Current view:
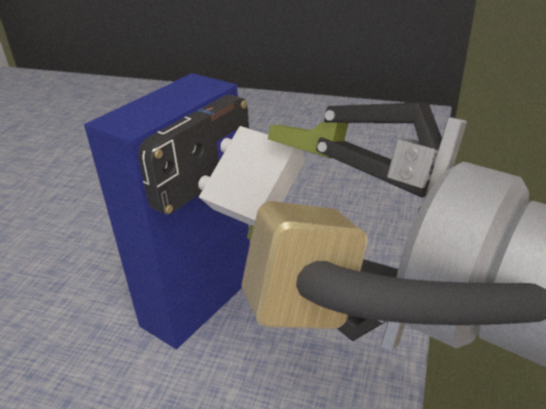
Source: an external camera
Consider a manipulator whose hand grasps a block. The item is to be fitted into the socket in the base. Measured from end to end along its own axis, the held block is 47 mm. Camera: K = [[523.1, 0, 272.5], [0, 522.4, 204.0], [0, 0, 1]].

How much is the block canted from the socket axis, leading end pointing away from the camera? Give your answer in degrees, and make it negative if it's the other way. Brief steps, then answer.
If it were straight, the block would be seen about 53° from end-on
It's seen about 53° from end-on
Its back end leans 53 - 53 = 0°
=> 0
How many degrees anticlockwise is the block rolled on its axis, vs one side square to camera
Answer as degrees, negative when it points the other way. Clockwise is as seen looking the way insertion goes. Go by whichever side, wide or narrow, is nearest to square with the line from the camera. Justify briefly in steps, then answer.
Across its leading end, its midline runs from (199, 188) to (228, 139)
Square to the camera, that would run from (204, 190) to (223, 136)
So it's rolled about 17° clockwise
=> -17
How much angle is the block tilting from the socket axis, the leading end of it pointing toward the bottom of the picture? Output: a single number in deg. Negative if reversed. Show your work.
Leading end at (214, 163)
30 mm back along its center line: (256, 178)
If it were straight, that would be at (256, 178)
The difference has a component of 0.0 px toward the bottom of the picture
At about 1.86 px/mm, that's 0.0 / 1.86 = 0.0 mm
Its back end leans asin(0.0 / 30) = 0° that way
=> 0
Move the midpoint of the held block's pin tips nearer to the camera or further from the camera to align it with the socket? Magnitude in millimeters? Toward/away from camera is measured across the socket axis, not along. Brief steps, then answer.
Leading end at (214, 163), socket at (184, 159)
Gap along the axis ≈ 28.1 mm
Pushed straight in, it lands at (178, 150)
Its miss has a component of 8.4 px nearer to the camera
Scale that way ≈ 1.12 px/mm
Offset = 8.4 / 1.12 = 7.5 mm
=> further, 7.5 mm
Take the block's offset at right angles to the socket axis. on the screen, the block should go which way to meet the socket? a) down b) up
a
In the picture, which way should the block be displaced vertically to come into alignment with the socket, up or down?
Down
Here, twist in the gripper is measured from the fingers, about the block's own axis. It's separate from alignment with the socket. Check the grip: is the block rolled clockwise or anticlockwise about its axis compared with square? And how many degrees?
clockwise, 32°
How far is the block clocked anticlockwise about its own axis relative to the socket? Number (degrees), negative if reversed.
34
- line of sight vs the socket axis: 49°
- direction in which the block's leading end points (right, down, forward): [-0.81, -0.31, 0.50]
